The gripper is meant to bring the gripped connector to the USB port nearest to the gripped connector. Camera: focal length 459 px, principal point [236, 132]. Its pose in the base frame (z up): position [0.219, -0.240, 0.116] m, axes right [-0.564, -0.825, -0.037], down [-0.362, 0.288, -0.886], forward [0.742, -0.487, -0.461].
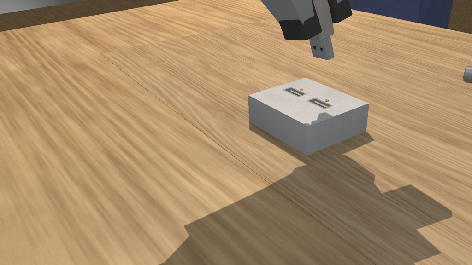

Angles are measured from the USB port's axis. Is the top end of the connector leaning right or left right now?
Left

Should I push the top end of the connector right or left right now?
Right

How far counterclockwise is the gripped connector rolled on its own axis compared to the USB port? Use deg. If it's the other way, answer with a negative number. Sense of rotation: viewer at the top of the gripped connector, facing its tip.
-2

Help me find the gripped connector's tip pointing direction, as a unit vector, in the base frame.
[-0.10, -0.24, -0.97]

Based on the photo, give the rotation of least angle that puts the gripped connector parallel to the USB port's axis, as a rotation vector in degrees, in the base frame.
[14, -6, 0]

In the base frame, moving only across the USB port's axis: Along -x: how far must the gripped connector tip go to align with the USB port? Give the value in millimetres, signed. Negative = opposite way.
-1

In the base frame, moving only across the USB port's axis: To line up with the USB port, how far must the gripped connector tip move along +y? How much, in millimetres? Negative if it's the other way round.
1

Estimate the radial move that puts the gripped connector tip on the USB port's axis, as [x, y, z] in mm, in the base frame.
[0.5, 0.6, 0.0]

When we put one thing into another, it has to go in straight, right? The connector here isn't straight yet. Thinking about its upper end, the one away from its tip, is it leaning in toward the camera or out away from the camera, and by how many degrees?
In toward the camera, 6 degrees.

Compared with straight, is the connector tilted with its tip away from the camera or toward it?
It's tilted with its tip away from the camera.

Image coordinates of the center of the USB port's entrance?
[319, 103]

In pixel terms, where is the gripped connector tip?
[323, 56]

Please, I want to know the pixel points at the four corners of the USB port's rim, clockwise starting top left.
[308, 100], [315, 98], [331, 105], [324, 108]

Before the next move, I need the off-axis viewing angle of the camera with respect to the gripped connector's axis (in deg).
67 degrees

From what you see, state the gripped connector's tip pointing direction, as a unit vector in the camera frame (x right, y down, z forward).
[0.29, 0.82, 0.49]

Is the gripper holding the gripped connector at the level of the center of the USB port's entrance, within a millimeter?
No

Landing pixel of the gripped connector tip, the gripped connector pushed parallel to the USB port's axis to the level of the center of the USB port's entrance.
[321, 103]
